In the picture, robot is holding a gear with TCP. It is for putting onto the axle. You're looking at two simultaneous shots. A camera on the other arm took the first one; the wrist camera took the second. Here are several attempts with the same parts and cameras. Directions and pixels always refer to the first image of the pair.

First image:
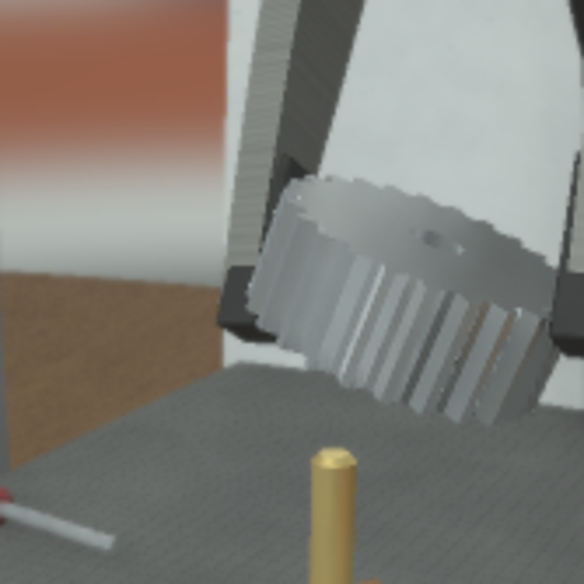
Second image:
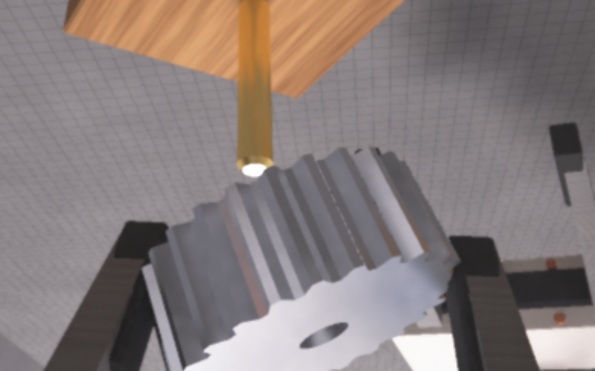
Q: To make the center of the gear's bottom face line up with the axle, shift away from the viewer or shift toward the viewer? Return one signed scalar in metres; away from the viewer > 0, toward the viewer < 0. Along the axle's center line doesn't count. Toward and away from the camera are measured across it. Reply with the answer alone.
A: -0.0073
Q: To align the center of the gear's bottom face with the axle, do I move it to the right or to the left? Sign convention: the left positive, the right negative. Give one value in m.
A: 0.0100
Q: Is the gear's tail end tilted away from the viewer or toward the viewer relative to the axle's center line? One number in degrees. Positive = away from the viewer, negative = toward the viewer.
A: -8.6
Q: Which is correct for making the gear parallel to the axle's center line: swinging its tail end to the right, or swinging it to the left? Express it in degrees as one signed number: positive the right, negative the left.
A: -18.3

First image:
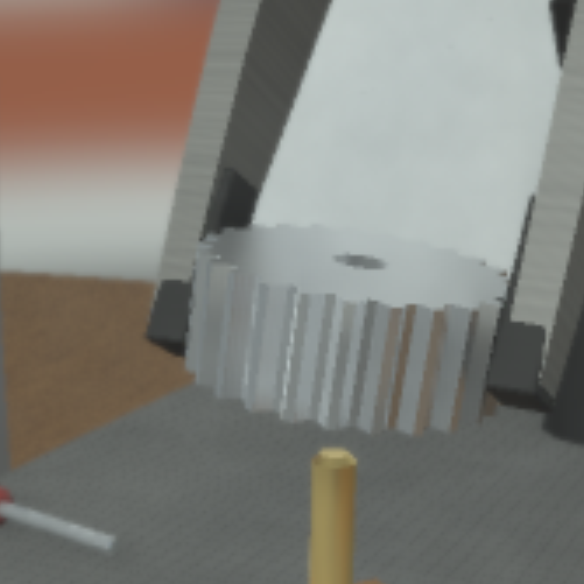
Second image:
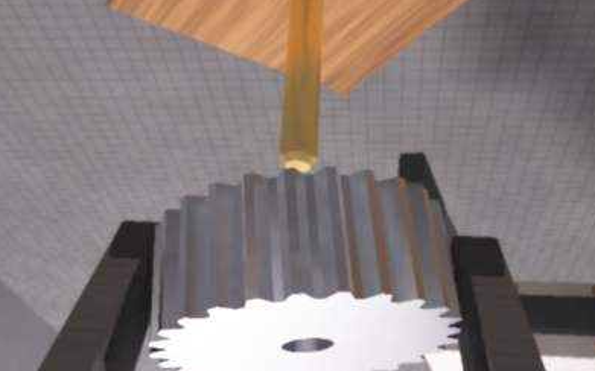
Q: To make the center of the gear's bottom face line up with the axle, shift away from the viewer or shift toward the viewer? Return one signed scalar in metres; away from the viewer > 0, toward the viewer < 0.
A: -0.0003
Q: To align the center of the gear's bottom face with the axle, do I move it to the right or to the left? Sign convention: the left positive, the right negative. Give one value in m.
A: 0.0013
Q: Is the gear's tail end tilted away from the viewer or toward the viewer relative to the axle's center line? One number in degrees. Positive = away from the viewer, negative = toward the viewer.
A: -3.4
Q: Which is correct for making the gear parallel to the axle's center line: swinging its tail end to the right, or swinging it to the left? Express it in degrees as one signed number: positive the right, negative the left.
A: -6.4

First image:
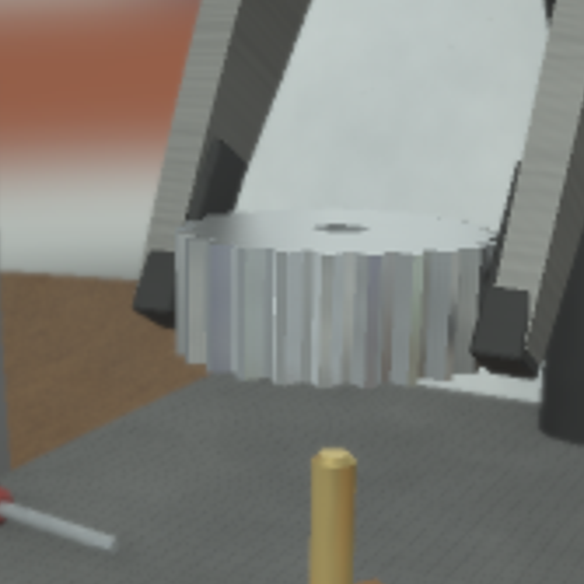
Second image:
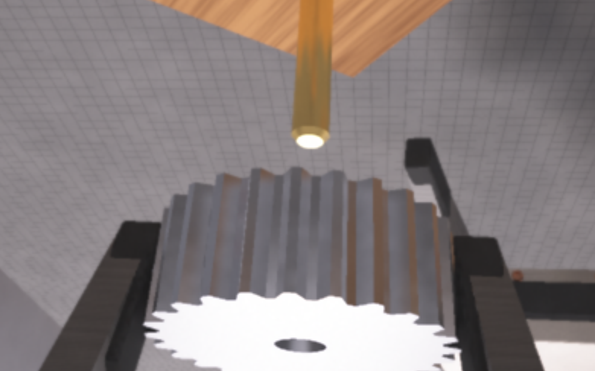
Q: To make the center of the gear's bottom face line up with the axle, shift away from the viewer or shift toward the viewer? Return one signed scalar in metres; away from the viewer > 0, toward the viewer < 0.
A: 0.0000
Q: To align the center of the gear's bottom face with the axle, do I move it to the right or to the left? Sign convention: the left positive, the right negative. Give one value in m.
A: 0.0000
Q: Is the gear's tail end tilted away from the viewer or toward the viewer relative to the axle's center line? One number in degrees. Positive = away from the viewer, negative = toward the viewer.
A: 0.0
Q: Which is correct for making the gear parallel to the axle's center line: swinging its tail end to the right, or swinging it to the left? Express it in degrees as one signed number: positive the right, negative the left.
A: 0.0

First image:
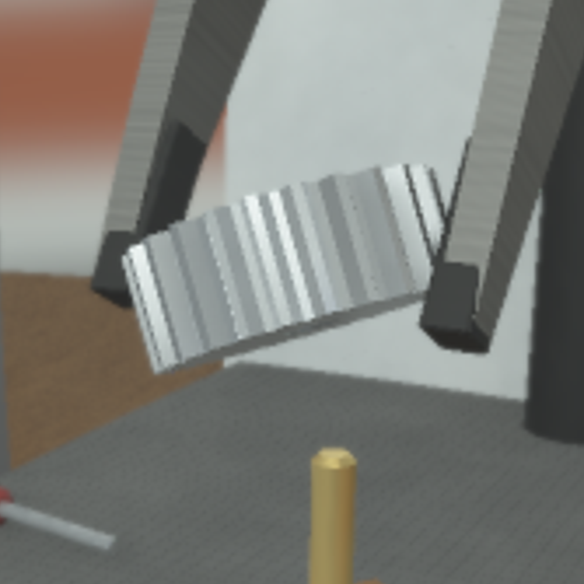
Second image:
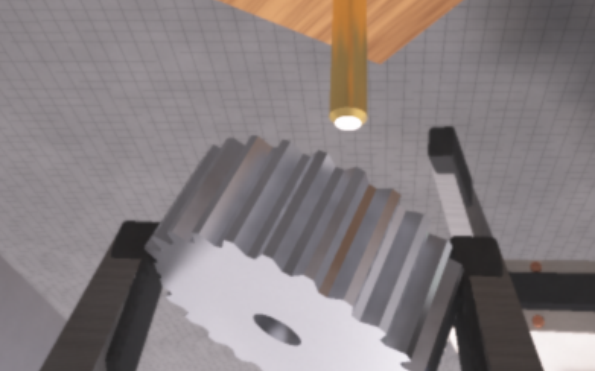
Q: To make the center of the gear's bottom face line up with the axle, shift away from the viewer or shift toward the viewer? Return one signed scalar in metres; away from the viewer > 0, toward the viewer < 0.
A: 0.0002
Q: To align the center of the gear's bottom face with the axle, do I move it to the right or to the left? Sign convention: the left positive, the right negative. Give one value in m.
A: -0.0048
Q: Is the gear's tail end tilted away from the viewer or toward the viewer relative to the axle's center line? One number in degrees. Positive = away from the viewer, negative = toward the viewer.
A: 15.6
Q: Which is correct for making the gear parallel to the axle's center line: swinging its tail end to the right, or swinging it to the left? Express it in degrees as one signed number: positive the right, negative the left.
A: 17.1

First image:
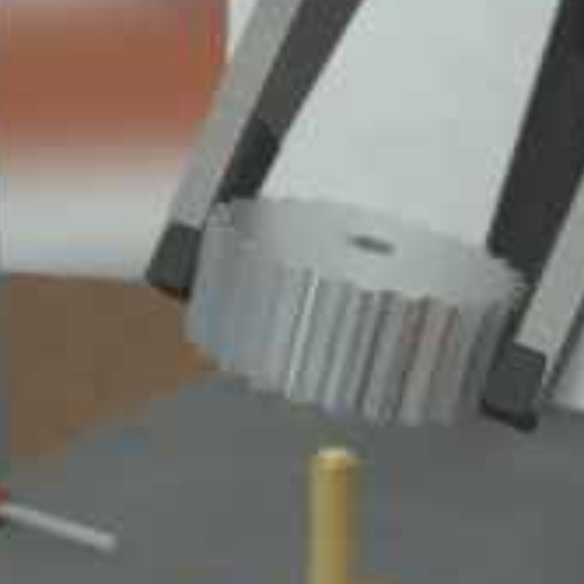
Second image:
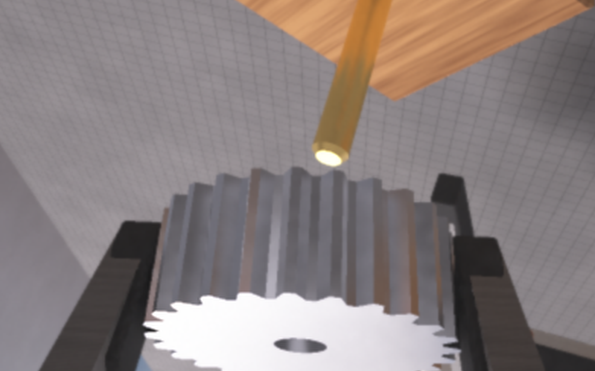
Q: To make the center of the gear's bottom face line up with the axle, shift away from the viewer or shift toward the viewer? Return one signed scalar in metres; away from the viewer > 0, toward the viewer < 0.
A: -0.0018
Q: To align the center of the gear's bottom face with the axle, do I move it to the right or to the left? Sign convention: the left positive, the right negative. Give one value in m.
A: 0.0009
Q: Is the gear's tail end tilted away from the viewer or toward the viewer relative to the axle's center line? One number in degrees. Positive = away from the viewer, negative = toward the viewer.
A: -5.9
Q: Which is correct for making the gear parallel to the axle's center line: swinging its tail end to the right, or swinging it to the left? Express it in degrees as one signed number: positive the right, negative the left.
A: -11.9

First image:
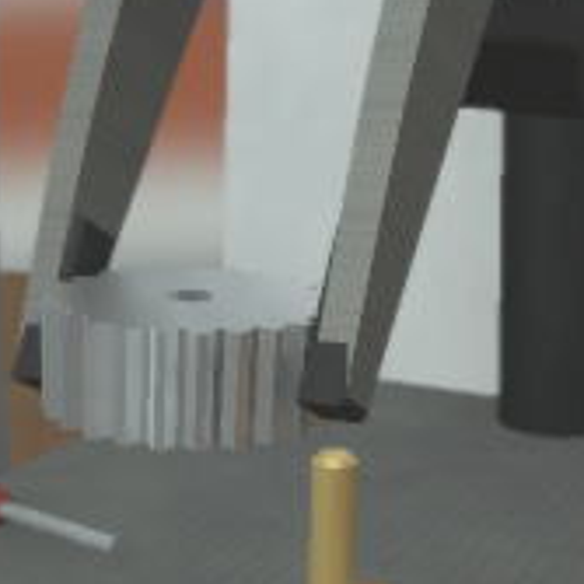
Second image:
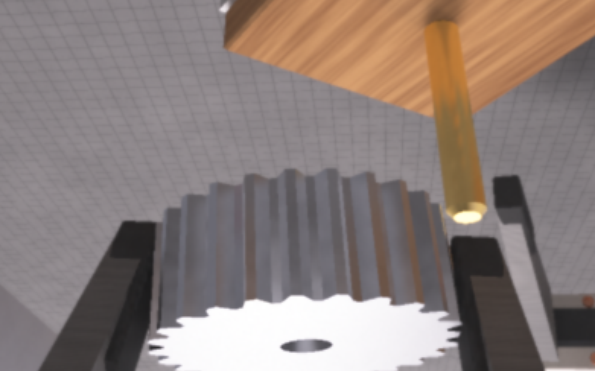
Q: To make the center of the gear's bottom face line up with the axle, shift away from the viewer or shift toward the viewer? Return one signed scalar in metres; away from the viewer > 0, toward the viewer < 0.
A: -0.0194
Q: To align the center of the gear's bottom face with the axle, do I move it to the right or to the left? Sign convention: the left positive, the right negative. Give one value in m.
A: -0.0270
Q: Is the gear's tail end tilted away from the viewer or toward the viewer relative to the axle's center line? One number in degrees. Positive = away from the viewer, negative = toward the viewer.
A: -1.8
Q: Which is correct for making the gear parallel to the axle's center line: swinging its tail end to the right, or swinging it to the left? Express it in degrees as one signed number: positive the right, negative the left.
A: -2.5
